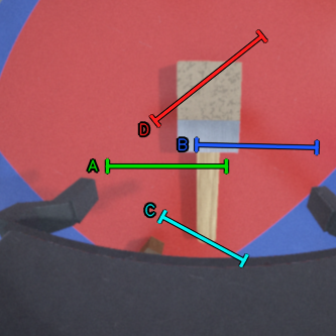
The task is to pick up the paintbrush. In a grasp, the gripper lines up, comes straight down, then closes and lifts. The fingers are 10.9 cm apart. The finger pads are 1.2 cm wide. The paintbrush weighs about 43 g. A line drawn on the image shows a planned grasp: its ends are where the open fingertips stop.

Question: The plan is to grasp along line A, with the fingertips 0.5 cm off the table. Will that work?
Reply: Yes
